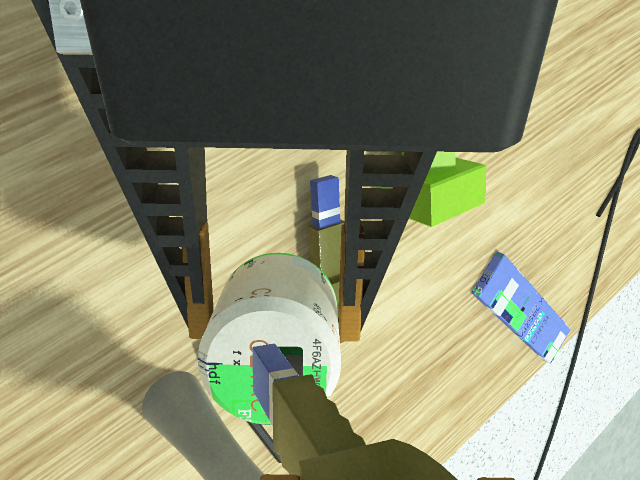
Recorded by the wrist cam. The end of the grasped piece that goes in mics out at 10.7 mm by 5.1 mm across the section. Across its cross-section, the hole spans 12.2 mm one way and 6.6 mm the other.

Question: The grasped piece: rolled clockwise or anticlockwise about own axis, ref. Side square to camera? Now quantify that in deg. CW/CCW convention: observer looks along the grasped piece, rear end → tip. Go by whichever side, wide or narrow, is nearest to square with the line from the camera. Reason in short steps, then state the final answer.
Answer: Across its tip, its midline runs from (252, 368) to (274, 365)
Square to the camera, that would run from (254, 373) to (273, 360)
So it's rolled about 28° clockwise
Final answer: 28° clockwise
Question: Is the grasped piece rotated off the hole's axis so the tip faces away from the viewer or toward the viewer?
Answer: Away
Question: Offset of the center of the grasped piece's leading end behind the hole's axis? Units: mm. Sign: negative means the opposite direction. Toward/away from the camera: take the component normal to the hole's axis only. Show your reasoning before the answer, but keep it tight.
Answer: Tip at (263, 366), hole at (288, 370)
Gap along the axis ≈ 9.8 mm
Pushed straight in, it lands at (267, 346)
Its miss has a component of 21.2 px toward the viewer
Scale that way ≈ 3.89 px/mm
Offset = 21.2 / 3.89 = 5.4 mm
Final answer: -5.4
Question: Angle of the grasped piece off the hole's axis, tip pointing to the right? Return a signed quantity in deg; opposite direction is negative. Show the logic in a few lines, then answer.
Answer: Tip at (263, 366)
30 mm back along its center line: (314, 446)
If it were straight, that would be at (246, 456)
The difference has a component of 66.2 px to the right
At about 6.04 px/mm, that's 66.2 / 6.04 = 11.0 mm
Its rear end leans asin(11.0 / 30) = 22° that way, so its tip points to the left
Final answer: -22
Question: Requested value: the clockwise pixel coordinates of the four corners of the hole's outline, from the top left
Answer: (274, 346), (303, 346), (302, 393), (274, 393)
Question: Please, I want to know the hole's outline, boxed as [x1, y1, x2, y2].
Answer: [274, 346, 303, 393]
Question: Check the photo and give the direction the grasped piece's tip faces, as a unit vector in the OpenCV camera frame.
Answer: [-0.37, -0.26, 0.89]
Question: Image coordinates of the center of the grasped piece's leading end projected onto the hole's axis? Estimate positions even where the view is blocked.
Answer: (286, 392)
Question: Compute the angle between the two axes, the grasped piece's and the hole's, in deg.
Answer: 22
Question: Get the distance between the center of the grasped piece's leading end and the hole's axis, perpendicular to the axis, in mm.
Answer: 7.9
